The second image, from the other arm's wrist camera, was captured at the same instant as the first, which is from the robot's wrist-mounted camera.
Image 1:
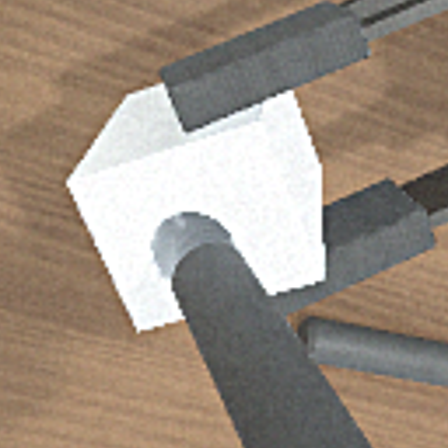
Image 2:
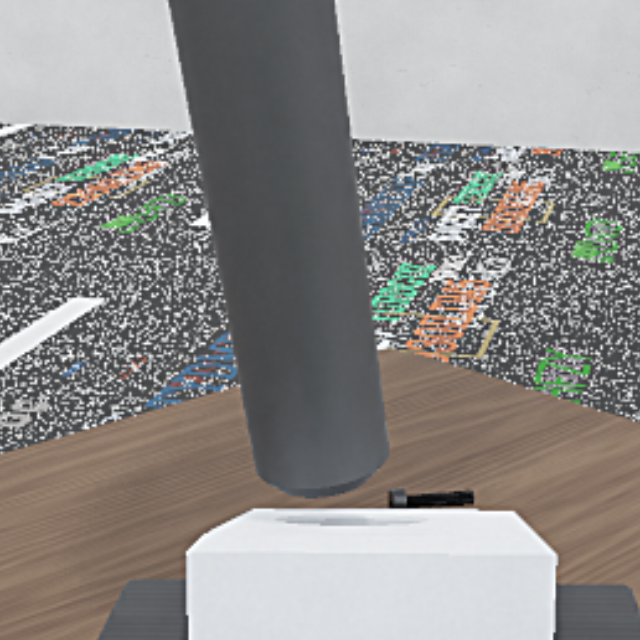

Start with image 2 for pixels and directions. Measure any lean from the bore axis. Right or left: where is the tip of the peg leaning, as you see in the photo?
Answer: right

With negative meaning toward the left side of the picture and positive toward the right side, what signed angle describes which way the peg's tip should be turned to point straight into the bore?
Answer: -7.9°

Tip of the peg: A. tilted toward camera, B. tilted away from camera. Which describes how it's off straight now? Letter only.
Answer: B

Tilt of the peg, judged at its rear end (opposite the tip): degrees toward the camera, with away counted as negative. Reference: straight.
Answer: 22.3°

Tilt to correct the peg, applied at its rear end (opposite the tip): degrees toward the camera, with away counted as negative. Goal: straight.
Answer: -22.3°

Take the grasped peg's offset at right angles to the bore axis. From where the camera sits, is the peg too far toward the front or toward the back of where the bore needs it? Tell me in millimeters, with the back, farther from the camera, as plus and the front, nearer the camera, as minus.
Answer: -2.3 mm

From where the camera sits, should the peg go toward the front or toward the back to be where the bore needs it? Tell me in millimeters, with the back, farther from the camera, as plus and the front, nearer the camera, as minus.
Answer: +2.3 mm

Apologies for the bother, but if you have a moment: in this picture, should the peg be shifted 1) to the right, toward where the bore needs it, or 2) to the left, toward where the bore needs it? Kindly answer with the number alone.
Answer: 1

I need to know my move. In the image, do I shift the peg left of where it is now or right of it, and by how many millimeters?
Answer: Right of it, 2.6 mm

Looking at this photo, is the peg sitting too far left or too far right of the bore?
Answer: It's sitting too far left.
